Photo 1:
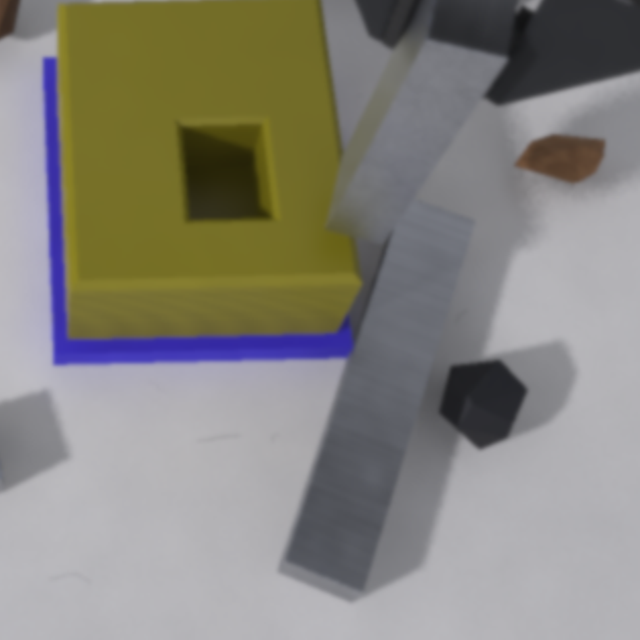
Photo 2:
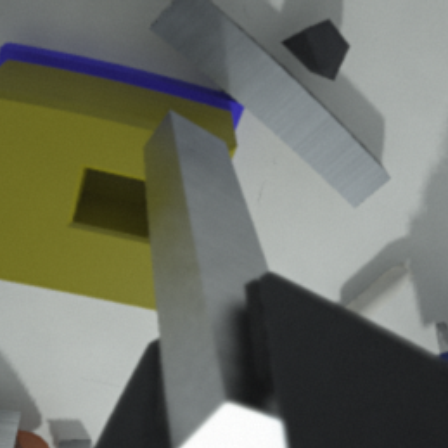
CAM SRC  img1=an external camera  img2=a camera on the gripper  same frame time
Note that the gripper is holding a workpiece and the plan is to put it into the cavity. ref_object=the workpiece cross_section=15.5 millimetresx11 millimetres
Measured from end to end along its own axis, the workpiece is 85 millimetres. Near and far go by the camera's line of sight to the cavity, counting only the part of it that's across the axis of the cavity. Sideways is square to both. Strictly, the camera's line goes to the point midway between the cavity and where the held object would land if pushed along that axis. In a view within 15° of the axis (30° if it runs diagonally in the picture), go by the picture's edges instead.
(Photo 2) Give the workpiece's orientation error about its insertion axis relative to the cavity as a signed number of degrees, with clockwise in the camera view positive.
18°
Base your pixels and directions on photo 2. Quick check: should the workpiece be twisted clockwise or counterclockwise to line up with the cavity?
counterclockwise
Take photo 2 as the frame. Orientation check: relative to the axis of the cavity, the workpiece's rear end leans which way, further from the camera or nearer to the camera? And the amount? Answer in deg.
further, 2 degrees
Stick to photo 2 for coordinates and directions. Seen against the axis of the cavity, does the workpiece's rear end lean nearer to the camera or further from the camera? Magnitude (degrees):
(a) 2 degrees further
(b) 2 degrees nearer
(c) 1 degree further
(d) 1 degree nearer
a
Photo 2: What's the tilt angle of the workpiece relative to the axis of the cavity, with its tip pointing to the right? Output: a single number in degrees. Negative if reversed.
-6
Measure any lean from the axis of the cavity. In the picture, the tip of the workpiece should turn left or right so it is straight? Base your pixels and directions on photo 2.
right
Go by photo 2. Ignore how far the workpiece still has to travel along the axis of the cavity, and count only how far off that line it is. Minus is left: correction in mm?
-14.1 mm
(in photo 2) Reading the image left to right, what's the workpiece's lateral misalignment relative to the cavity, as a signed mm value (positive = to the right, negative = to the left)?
+14.1 mm
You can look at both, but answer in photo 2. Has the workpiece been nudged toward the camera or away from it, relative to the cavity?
Toward it
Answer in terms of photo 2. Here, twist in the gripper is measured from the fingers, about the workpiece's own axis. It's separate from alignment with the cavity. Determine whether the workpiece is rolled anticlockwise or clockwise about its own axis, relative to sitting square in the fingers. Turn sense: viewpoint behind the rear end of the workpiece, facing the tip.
anticlockwise
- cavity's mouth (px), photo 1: (227, 168)
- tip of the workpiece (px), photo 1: (361, 200)
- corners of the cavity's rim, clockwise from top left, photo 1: (181, 123), (263, 121), (274, 215), (189, 217)
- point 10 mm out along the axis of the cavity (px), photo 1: (233, 145)
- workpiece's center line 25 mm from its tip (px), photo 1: (388, 154)
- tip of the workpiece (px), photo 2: (184, 144)
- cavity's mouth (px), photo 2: (116, 205)
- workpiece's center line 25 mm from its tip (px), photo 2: (195, 196)
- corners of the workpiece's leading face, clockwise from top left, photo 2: (170, 109), (225, 142), (197, 176), (142, 146)
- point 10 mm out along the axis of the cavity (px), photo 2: (112, 224)
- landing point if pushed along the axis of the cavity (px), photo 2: (184, 133)
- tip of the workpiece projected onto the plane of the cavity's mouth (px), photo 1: (354, 216)
